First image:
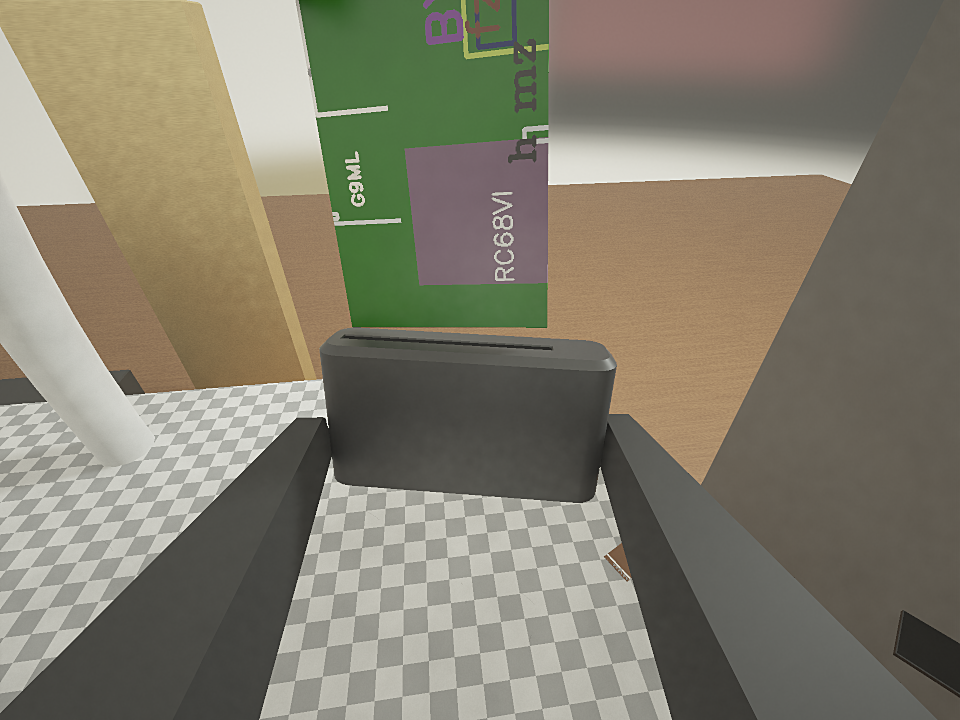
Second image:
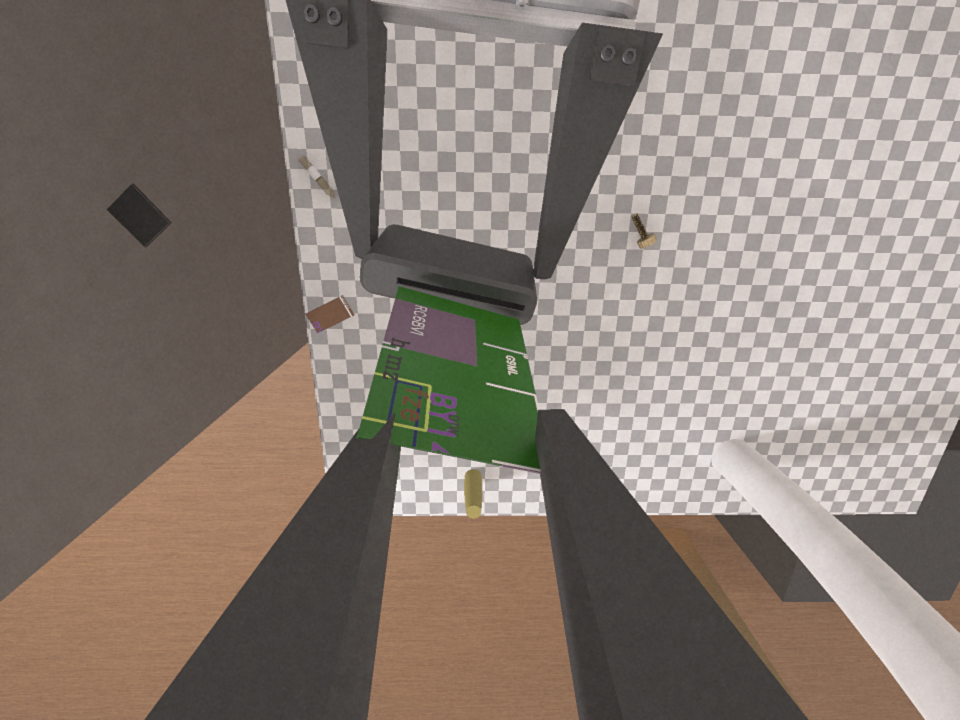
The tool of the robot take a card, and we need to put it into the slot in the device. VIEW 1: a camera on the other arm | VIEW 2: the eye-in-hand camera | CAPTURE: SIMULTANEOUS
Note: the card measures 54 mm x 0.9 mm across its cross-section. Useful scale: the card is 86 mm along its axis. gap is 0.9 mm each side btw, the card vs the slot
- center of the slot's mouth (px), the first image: (446, 342)
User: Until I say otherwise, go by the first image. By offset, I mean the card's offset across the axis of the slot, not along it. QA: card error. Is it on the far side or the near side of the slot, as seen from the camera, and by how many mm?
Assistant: Far side, 2.6 mm
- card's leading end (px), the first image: (445, 327)
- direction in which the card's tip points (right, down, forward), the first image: [0.05, 0.93, 0.37]
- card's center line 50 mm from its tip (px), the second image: (460, 374)
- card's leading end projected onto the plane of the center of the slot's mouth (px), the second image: (461, 300)
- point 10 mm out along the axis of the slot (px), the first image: (446, 305)
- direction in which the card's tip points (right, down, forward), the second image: [-0.04, -0.58, 0.81]
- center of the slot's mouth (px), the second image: (461, 294)
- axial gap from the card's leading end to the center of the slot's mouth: 3.3 mm
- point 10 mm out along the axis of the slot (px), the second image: (459, 305)
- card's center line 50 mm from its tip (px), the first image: (427, 115)
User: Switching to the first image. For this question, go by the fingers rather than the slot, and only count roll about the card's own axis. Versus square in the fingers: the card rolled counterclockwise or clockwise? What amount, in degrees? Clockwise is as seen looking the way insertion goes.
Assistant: clockwise, 18°
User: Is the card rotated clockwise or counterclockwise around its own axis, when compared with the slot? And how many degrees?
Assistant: clockwise, 6°
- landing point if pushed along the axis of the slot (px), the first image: (445, 338)
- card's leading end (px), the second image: (460, 303)
